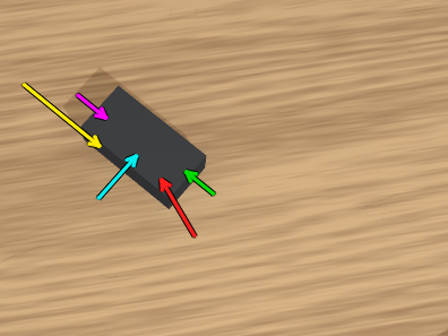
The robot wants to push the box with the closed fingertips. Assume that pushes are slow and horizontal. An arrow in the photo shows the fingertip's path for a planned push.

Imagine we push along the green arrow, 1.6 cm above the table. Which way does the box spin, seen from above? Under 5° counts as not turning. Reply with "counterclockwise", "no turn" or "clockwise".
no turn
